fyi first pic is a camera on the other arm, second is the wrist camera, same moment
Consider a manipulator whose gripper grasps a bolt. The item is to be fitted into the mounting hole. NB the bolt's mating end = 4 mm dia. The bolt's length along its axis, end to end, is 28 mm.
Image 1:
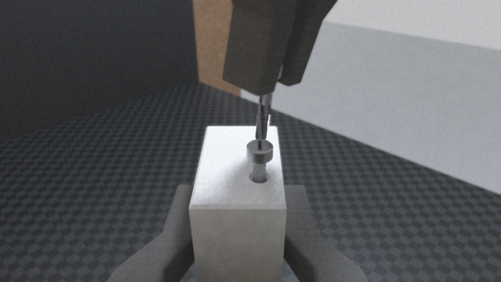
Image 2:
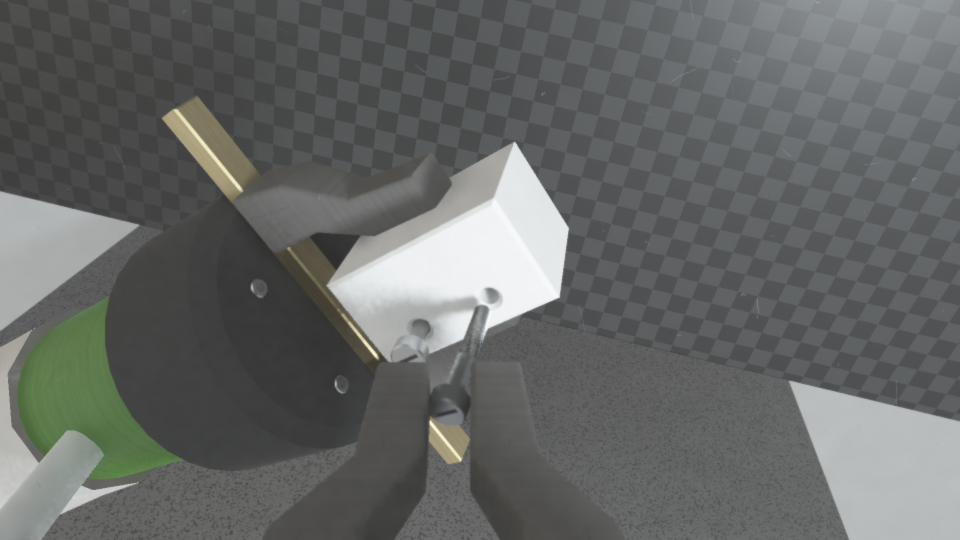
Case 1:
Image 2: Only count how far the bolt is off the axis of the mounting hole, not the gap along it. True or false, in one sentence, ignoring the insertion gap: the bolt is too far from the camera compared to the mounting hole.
True, it is too far from the camera.
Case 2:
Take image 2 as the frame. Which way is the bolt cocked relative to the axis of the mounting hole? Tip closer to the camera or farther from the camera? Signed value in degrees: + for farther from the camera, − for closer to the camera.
-10
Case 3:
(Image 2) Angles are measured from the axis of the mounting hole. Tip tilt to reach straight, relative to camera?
10° away from the camera.
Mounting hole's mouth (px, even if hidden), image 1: (258,143)
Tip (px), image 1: (260,137)
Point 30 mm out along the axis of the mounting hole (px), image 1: (259,58)
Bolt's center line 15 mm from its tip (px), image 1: (265,100)
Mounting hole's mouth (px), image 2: (488,298)
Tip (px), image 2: (483,310)
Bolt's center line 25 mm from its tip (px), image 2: (450,400)
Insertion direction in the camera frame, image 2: [0.17, -0.50, 0.85]
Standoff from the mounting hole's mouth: 3.1 mm
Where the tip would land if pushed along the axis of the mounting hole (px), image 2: (486,302)
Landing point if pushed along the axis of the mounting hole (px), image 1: (260,145)
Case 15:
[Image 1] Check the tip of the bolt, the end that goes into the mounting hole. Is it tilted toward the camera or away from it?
Away from it
